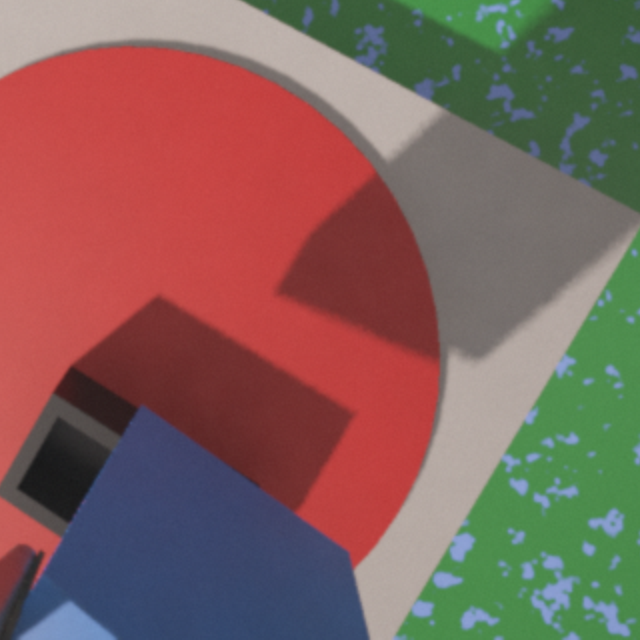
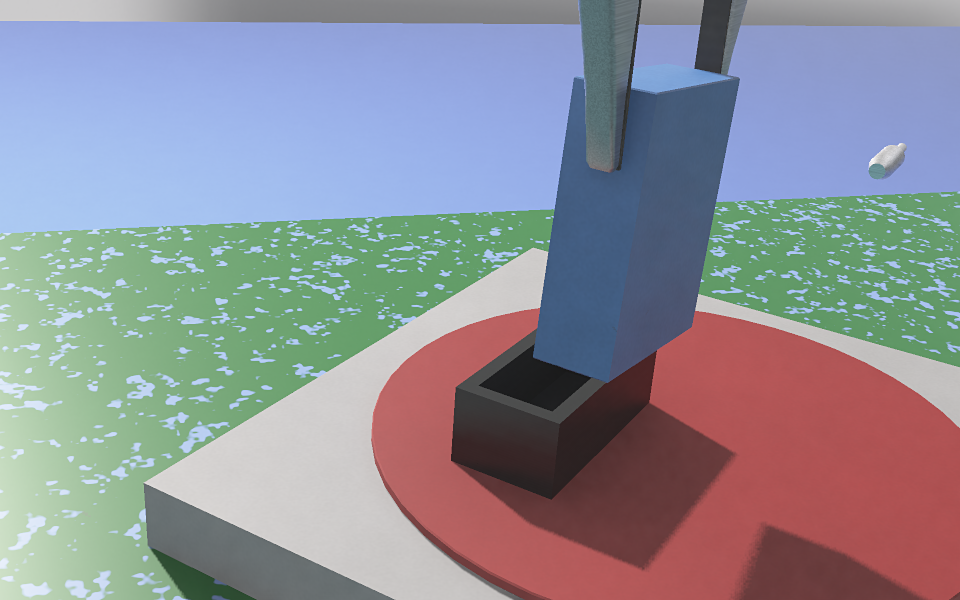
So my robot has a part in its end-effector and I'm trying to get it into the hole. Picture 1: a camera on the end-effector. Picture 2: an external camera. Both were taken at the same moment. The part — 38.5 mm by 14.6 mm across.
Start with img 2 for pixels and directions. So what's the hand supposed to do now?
Tilt the part's rear end 2° to the left and 6° toward the viewer, pivoting on its leading end. Move the part 0.99 cm to the left and 1.54 cm away from the viewer. Then slide it straight in.
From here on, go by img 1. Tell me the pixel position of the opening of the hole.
(127, 511)
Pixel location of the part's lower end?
(218, 512)
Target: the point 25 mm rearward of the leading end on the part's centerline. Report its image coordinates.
(203, 611)
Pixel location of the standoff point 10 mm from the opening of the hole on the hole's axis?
(120, 544)
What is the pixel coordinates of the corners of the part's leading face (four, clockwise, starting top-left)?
(142, 403), (349, 550), (300, 629), (98, 476)
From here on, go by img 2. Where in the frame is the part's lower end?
(616, 342)
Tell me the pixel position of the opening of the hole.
(563, 359)
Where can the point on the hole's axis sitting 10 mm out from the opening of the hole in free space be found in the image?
(567, 315)
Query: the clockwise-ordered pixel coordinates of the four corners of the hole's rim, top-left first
(478, 385), (572, 315), (639, 336), (552, 411)
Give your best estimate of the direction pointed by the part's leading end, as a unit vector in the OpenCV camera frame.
[-0.12, 0.94, 0.33]
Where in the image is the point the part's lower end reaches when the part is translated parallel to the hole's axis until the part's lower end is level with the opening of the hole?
(609, 402)
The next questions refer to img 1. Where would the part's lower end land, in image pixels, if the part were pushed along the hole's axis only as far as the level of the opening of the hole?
(216, 473)
